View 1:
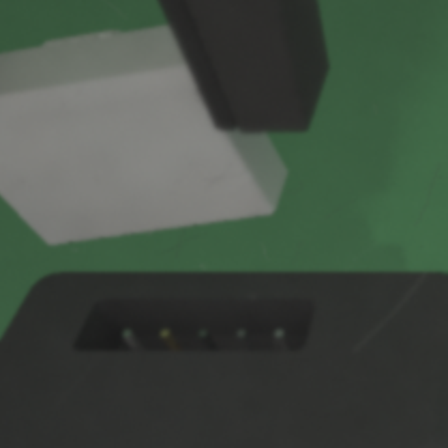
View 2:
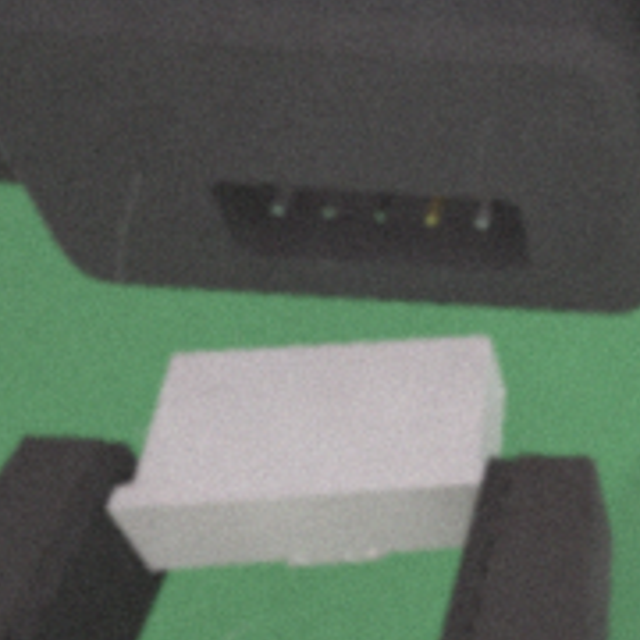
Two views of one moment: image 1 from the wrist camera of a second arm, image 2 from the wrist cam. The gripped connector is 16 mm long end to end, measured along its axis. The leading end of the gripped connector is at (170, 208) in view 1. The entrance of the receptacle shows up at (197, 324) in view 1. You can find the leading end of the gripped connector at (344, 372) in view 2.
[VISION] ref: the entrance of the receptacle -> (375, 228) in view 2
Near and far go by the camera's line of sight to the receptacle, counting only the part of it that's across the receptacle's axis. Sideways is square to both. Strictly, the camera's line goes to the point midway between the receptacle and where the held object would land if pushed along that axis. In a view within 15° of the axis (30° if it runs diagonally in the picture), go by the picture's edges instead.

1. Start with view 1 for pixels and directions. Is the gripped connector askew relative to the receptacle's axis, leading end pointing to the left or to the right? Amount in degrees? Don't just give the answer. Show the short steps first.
Leading end at (170, 208)
10 mm back along its center line: (104, 122)
If it were straight, that would be at (120, 121)
The difference has a component of 14.4 px to the left
At about 12.13 px/mm, that's 14.4 / 12.13 = 1.2 mm
Its back end leans asin(1.2 / 10) = 7° that way, so its leading end points to the right
Final answer: right, 7°
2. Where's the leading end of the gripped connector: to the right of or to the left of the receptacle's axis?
right
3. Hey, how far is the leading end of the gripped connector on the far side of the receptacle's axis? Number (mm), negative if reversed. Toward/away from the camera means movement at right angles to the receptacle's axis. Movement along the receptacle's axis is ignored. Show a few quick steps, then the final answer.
View 1: leading end at (170, 208), receptacle at (197, 324)
View 2: leading end at (344, 372), receptacle at (375, 228)
Let g be the gap along the axis, d the offset away from view 1's camera, and s the offset to the right in view 1
s ≈ 3.5 mm
In view 1 it looks 11.1 mm out along the axis: 0.74 g + 0.67 d - 0.02 s = 11.1
In view 2 it looks 2.0 mm across the axis (right is positive): 0.92 d - 0.4 s = 2.0
Solving: g = 11.7 mm, d = 3.7 mm
Final answer: 3.7
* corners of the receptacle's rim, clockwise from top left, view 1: (96, 298), (318, 298), (303, 351), (69, 351)
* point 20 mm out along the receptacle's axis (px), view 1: (102, 173)
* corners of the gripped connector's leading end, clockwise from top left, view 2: (170, 351), (489, 333), (506, 392), (203, 411)
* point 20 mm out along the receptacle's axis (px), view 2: (301, 404)
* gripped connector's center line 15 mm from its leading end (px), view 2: (317, 519)
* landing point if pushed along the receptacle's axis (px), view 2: (383, 275)
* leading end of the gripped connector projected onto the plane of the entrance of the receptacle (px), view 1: (216, 289)
